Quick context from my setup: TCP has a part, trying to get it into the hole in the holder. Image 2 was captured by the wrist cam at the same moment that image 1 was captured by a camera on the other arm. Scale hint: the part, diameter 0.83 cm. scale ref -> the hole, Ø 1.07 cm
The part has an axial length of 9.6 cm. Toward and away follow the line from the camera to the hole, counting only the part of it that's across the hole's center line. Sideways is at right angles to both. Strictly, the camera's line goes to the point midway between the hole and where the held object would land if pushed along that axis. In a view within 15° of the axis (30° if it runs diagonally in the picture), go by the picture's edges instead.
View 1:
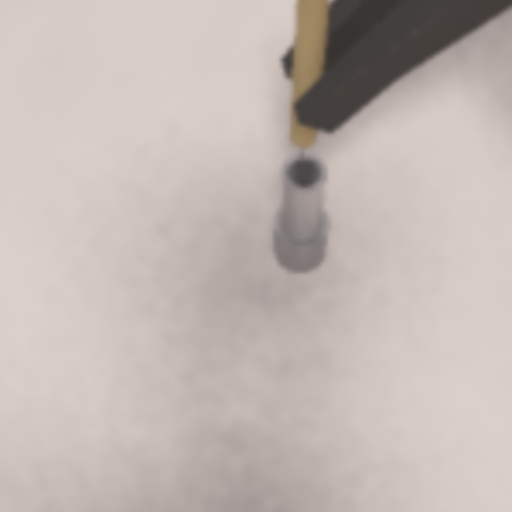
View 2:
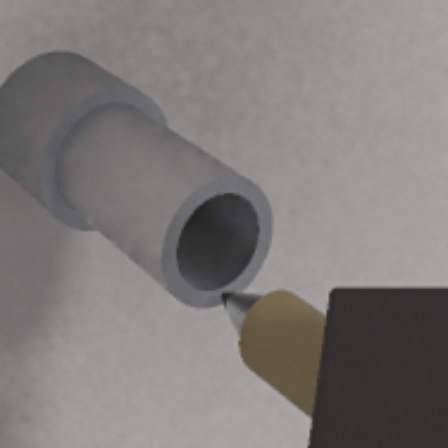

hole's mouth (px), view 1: x=304, y=172
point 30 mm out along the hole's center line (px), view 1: x=307, y=117
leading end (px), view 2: x=224, y=295
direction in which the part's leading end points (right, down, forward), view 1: [0.00, 0.50, 0.87]
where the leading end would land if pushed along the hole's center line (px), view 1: x=301, y=157
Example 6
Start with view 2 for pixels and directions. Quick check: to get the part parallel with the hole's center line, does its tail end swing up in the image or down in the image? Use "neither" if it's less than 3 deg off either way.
neither
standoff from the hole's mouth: 1.5 mm
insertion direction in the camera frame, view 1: [0.01, 0.53, 0.85]
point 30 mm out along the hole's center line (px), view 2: x=368, y=352
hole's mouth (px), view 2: x=218, y=241
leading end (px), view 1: x=301, y=155
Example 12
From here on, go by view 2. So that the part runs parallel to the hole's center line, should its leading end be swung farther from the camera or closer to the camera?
closer
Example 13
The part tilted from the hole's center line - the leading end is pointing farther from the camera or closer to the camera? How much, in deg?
farther, 2 deg
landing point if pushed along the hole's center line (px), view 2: x=217, y=290
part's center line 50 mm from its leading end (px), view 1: x=308, y=61
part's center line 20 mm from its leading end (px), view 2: x=318, y=365
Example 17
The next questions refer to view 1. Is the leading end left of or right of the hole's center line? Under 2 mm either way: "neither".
neither
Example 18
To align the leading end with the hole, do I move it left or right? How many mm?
right, 1.2 mm
